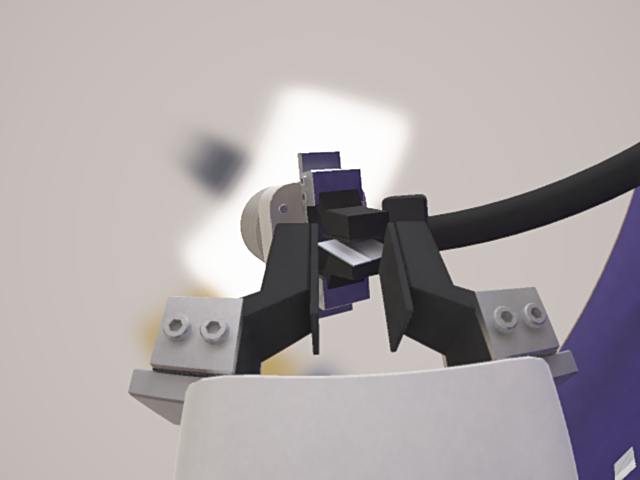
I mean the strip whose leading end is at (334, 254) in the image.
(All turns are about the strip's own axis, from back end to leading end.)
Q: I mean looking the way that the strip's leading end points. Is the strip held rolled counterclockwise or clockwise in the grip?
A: counterclockwise
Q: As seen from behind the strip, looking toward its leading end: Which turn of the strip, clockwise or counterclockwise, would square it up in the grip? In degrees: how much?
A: clockwise, 18°
